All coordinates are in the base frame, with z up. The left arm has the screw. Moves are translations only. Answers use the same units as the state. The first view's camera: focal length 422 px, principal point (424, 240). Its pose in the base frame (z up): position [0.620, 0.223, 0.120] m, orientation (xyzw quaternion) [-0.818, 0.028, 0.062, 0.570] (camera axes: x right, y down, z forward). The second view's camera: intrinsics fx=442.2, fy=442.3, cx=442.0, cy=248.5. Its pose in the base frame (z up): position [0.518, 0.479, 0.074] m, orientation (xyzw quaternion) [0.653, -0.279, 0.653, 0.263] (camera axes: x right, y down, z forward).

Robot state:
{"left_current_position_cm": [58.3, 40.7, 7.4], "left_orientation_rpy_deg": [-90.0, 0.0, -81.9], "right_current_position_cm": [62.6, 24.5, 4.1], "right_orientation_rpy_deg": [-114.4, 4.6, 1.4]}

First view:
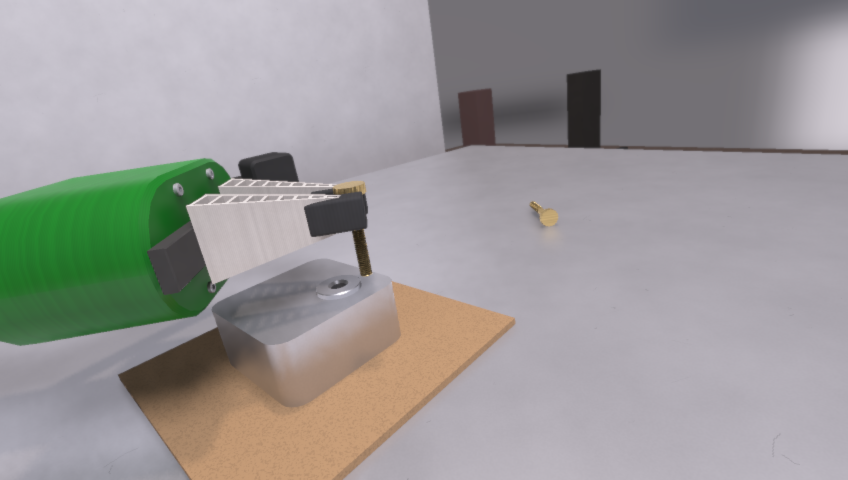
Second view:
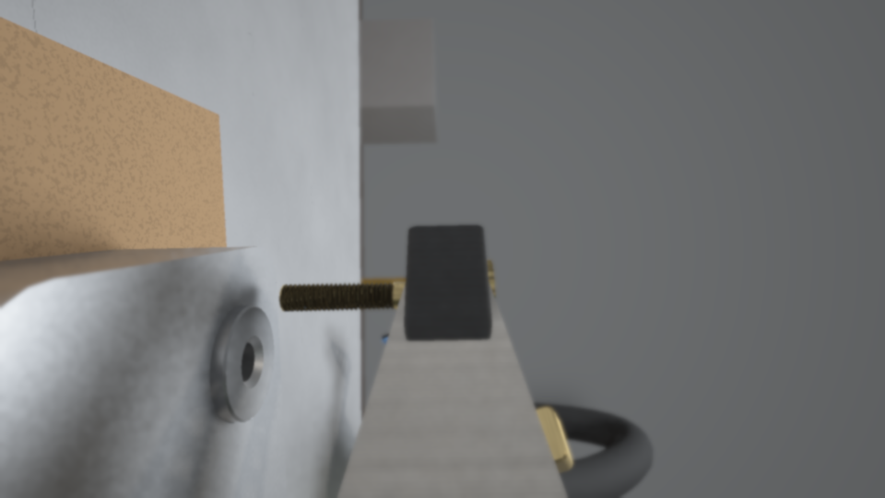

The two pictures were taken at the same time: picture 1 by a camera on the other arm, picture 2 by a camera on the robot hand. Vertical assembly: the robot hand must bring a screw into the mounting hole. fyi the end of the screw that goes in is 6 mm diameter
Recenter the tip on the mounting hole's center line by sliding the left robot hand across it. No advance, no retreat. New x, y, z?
[56.9, 40.5, 7.4]
